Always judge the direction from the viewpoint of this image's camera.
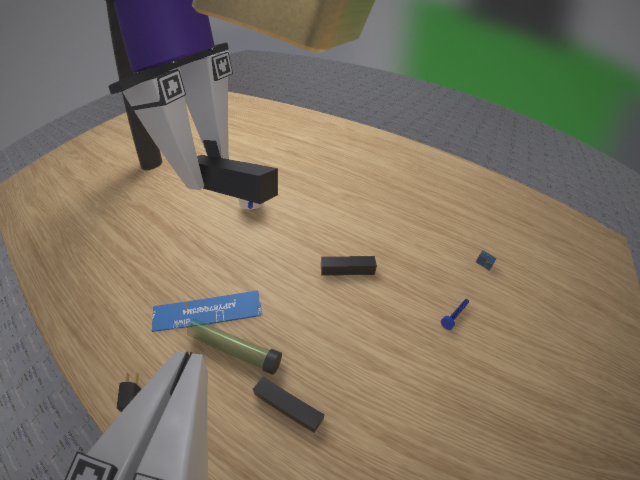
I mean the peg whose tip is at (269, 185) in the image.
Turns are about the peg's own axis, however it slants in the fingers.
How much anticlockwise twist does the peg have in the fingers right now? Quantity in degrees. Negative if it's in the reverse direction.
-14

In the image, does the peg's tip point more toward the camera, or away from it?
toward
